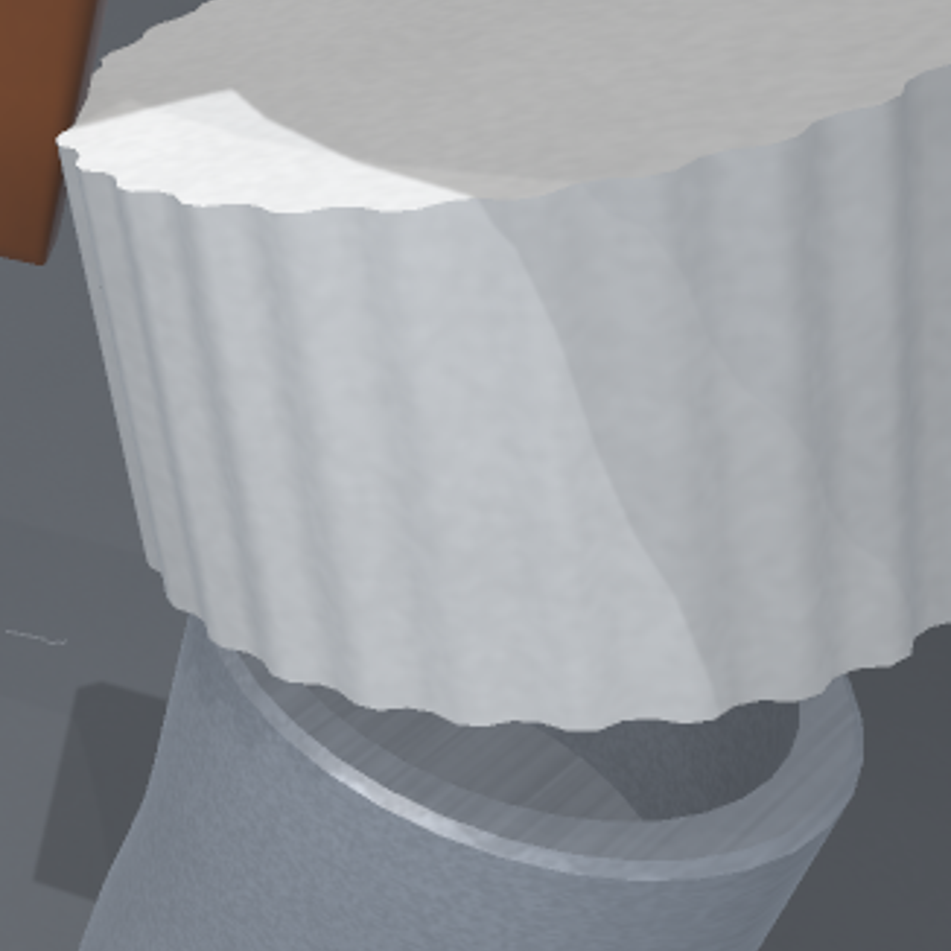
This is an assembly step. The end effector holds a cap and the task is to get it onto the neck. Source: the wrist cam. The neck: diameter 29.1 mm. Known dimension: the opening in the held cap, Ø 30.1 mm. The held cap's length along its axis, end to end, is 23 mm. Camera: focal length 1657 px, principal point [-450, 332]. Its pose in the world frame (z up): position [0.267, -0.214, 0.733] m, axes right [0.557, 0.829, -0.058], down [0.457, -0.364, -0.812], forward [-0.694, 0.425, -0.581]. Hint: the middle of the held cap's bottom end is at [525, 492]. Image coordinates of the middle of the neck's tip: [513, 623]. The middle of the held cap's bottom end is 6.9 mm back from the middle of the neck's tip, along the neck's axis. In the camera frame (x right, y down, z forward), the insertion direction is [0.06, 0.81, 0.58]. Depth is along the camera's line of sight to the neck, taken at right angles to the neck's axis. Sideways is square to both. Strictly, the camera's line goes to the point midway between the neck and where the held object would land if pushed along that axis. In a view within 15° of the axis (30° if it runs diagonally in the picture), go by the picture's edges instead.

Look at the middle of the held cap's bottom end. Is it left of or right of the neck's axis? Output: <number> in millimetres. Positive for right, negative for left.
-1.5

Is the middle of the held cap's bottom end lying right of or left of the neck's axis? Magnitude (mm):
Left, 1.5 mm

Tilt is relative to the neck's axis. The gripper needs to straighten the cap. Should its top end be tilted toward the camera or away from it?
toward

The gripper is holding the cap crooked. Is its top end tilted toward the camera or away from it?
away

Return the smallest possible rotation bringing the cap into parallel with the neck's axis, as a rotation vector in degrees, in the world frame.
[-5, 19, 0]

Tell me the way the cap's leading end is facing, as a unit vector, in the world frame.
[0.32, 0.09, -0.94]

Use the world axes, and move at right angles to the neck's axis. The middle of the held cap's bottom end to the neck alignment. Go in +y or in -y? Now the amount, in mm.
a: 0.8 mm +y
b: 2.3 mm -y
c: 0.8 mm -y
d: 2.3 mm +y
c

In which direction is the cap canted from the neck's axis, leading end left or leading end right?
Right

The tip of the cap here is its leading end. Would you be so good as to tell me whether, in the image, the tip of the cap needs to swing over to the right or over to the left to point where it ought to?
It needs to swing 20° over to the left.

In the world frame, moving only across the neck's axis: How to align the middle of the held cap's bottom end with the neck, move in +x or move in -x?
+x

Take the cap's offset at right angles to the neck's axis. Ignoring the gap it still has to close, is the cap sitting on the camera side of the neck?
No

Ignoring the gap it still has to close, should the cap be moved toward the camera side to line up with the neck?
Yes

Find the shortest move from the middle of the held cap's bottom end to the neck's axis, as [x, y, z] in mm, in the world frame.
[1.9, -0.8, 0.0]
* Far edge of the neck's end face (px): [570, 469]
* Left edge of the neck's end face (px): [228, 520]
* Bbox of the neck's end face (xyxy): [214, 443, 853, 860]
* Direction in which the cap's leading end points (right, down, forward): [0.31, 0.88, 0.36]
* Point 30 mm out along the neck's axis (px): [728, 76]
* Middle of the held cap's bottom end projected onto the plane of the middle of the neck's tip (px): [486, 595]
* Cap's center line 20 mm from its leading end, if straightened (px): [663, 123]
